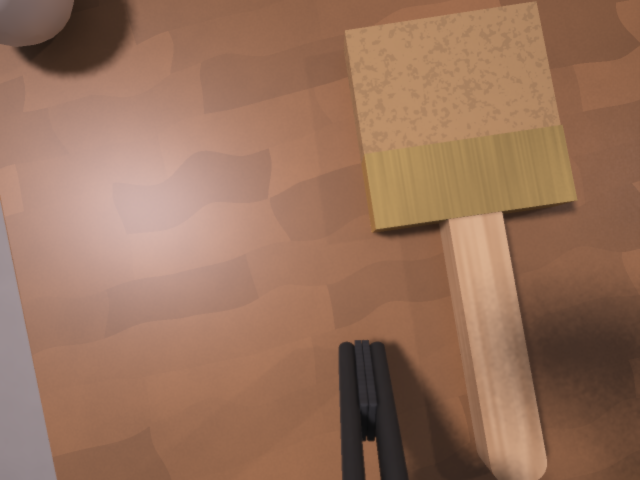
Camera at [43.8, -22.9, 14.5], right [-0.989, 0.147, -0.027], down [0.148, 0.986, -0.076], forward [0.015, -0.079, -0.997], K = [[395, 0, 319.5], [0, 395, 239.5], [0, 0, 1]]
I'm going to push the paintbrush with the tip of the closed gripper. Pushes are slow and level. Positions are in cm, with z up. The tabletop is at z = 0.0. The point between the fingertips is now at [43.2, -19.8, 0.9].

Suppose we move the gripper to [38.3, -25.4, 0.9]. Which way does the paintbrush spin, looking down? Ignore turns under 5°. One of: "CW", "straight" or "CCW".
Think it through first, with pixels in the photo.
The push goes from [361, 356] to [475, 174].
In the photo, it goes mostly up.
The center of mass is at [463, 187].
The push's line passes through the center of mass.
Pushing up, through the center of mass, slides it with almost no turn.
Answer: straight

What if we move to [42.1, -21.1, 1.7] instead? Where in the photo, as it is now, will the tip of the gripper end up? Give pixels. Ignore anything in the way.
[391, 315]

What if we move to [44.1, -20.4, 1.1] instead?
[331, 345]
